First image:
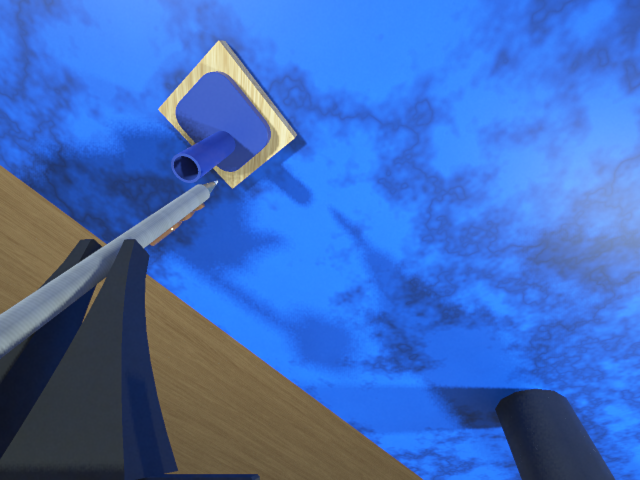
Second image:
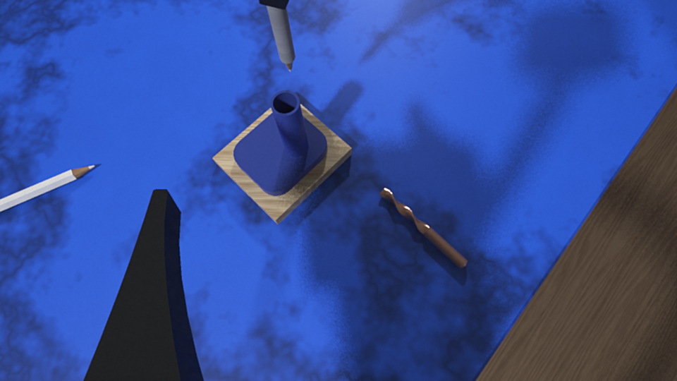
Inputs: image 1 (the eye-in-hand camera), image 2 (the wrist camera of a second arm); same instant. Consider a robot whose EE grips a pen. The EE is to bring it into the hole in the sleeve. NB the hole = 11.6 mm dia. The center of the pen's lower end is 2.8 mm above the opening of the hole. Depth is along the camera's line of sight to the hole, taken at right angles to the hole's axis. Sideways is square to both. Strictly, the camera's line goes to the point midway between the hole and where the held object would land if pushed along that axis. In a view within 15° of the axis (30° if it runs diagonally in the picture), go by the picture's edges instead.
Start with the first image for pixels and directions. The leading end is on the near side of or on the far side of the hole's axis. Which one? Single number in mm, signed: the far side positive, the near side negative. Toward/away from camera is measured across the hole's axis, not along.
-10.0
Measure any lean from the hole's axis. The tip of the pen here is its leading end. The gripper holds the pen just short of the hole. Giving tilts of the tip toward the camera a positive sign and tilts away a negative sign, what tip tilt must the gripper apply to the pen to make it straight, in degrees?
-6°
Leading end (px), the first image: [217, 181]
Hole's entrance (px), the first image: [186, 168]
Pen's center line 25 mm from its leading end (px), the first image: [185, 204]
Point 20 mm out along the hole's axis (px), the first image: [162, 184]
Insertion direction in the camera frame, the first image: [0.10, -0.52, 0.85]
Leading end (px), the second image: [290, 71]
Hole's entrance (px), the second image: [284, 102]
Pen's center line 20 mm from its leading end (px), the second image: [285, 47]
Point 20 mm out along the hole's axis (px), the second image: [278, 77]
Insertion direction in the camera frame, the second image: [0.02, 0.34, 0.94]
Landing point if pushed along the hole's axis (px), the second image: [291, 74]
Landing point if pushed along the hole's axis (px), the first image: [219, 179]
